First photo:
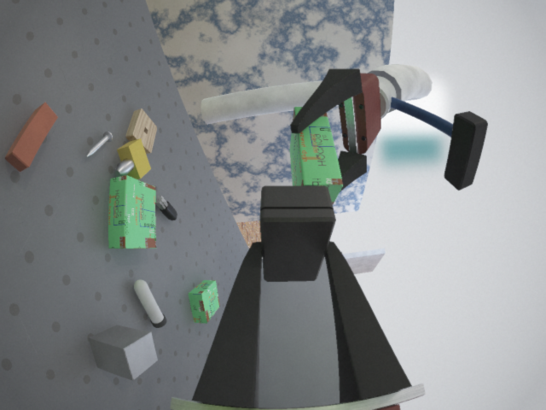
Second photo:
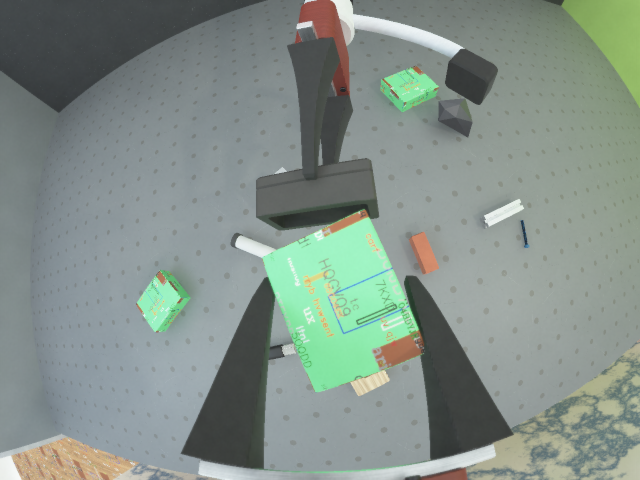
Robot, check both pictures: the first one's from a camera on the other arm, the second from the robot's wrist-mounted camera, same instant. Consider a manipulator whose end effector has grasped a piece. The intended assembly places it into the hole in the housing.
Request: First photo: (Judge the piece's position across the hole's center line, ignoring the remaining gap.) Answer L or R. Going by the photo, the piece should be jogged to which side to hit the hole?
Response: L
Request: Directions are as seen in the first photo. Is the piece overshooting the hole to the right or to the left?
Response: right
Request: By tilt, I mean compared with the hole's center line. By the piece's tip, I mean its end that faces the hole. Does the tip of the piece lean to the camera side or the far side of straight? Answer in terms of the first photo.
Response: It leans to the far side, by 18°.
